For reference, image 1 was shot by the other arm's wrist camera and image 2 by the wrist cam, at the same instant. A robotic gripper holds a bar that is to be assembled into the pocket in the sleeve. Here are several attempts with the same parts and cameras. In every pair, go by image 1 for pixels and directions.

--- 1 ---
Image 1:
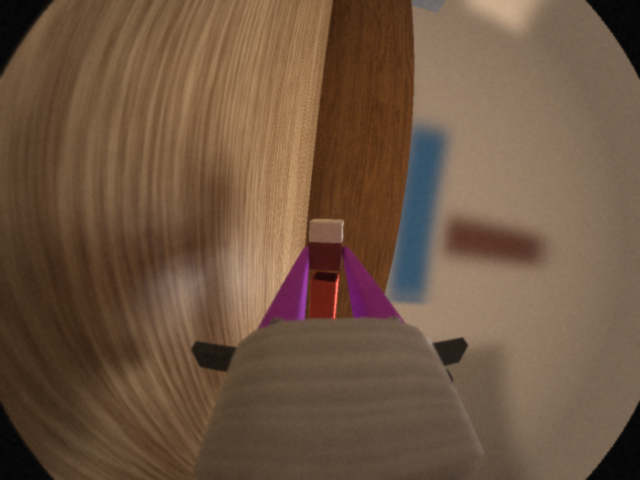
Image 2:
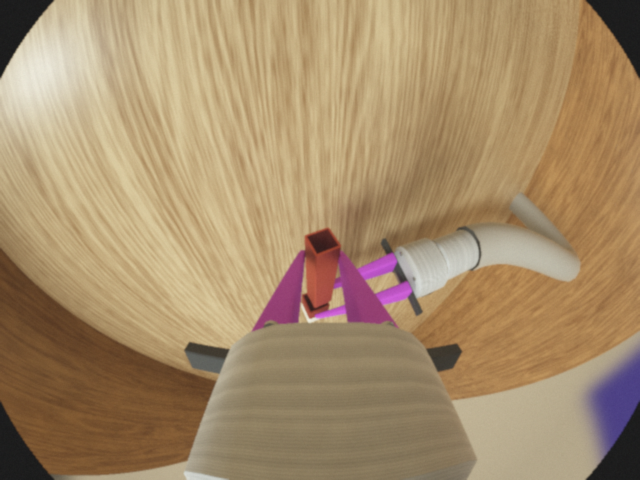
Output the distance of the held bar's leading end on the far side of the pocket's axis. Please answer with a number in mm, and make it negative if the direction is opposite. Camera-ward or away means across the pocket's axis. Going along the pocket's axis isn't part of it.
-3.3
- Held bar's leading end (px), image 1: [325, 276]
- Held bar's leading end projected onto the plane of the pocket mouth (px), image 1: [325, 266]

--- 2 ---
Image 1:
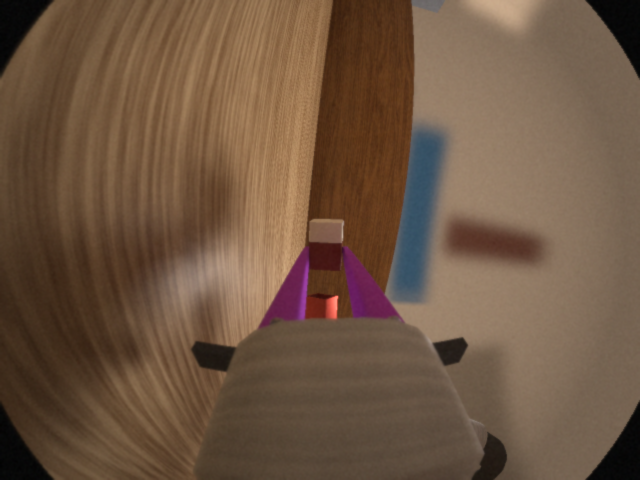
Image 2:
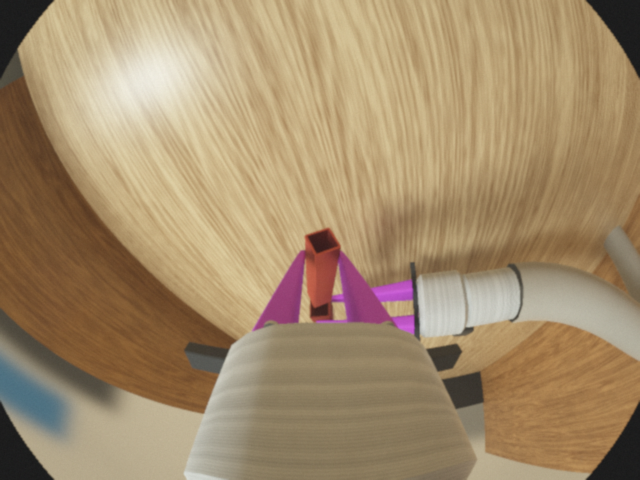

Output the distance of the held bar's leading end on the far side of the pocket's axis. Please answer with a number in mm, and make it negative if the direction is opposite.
-4.7
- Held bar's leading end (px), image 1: [321, 296]
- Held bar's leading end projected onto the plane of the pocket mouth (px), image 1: [321, 267]
